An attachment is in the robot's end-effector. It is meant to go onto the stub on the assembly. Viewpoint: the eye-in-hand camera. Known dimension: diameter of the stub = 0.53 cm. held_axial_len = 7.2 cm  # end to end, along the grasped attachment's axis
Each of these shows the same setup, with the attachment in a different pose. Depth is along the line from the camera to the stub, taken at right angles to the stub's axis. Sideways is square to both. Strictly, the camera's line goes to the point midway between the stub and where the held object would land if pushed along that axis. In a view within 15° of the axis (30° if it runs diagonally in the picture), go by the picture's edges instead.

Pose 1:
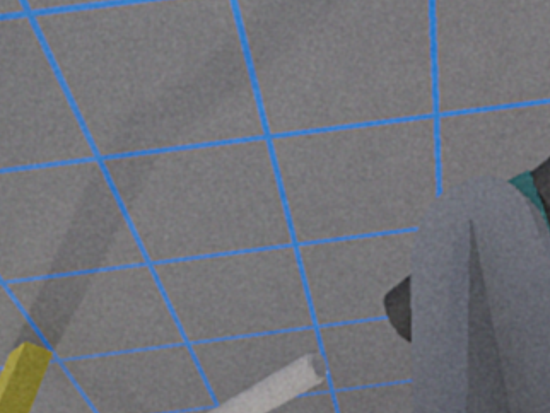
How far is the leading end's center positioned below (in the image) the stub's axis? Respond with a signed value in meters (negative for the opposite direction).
0.0000

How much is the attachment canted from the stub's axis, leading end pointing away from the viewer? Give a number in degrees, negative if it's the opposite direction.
-4.8
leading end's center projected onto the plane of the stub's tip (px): [325, 360]
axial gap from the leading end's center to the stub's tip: 0.0190 m

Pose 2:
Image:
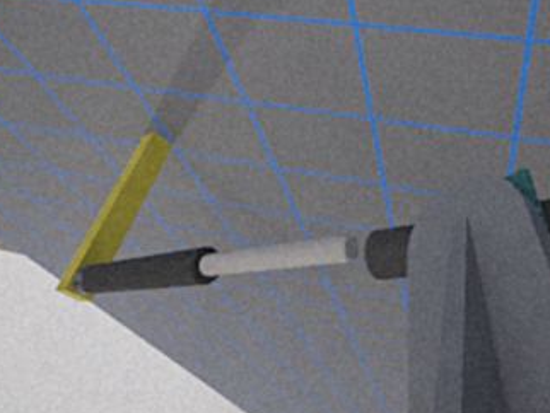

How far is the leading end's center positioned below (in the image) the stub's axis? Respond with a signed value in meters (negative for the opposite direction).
+0.0019

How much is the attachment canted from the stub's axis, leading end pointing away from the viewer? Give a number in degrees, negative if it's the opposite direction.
-5.7
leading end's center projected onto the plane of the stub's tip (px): [354, 257]
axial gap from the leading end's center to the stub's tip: 0.0067 m

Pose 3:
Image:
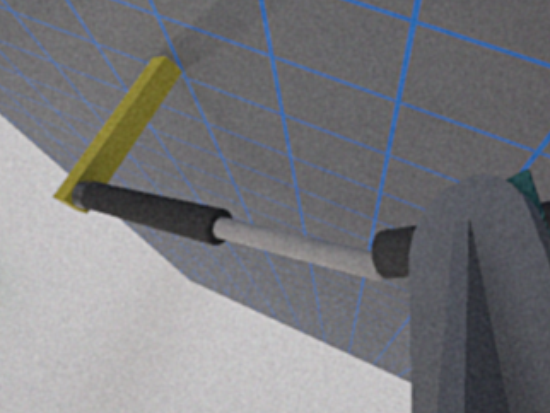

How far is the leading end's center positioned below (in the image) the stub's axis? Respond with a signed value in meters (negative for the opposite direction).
-0.0027

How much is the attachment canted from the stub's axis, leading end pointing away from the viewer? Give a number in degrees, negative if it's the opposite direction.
+8.1
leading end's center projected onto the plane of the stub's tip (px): [380, 252]
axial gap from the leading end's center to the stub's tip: 0.0013 m

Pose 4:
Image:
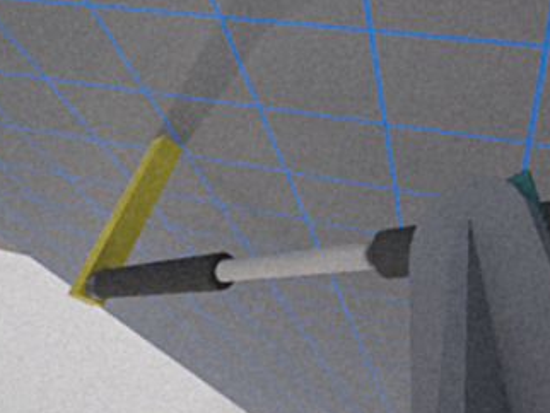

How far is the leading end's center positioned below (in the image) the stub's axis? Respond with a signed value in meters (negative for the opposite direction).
0.0000

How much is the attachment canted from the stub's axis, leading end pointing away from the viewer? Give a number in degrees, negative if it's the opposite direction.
0.0
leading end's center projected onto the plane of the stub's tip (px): [372, 255]
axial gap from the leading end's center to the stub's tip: 0.0038 m

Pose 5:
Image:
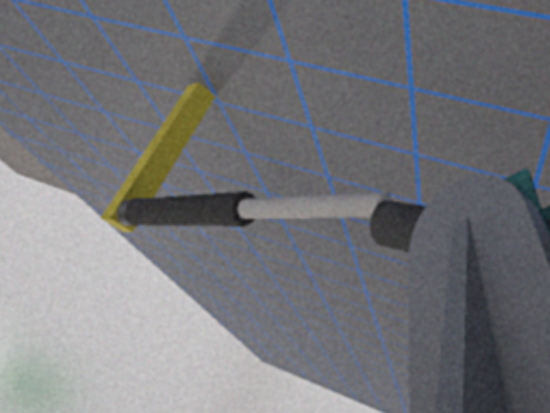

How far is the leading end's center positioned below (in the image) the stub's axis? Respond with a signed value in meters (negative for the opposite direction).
+0.0037

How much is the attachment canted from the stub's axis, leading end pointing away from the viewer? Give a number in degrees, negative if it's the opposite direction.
+2.3
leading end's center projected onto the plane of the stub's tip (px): [382, 222]
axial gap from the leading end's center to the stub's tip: 0.0007 m

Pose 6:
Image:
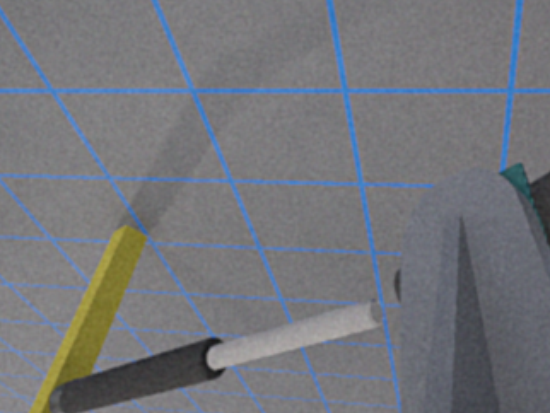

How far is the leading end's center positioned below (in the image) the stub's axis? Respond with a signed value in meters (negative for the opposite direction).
-0.0022

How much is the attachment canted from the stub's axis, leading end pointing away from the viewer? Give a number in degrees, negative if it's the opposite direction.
+12.4
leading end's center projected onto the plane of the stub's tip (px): [371, 301]
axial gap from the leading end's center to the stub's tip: 0.0111 m

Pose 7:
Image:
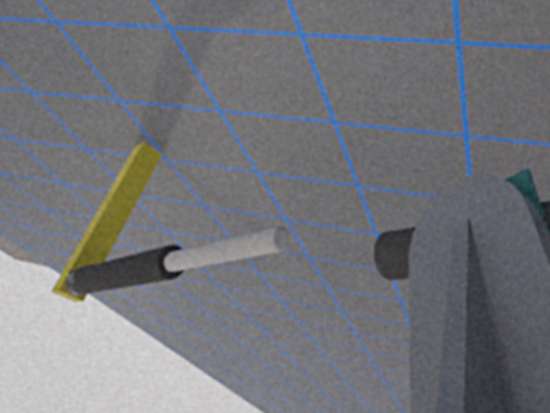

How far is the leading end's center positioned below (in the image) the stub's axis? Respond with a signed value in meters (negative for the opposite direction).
+0.0071

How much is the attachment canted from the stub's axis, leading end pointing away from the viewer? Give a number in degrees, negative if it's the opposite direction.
-1.9
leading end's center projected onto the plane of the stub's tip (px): [314, 266]
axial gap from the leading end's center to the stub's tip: 0.0254 m
